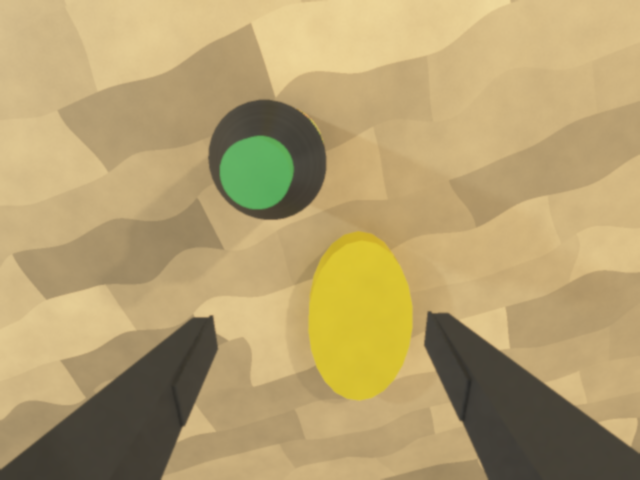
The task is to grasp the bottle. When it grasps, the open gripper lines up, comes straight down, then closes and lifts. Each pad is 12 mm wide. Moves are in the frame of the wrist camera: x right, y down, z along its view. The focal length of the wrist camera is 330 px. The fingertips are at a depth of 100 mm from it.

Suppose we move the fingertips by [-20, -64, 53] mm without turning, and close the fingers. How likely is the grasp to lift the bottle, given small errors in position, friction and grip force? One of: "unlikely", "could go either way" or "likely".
likely

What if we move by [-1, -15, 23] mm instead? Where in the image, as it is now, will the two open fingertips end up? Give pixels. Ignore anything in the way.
[231, 274] and [401, 271]

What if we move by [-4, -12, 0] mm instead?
[202, 293] and [411, 289]

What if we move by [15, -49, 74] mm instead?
[288, 198] and [408, 196]

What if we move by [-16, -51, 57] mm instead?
[219, 190] and [353, 187]
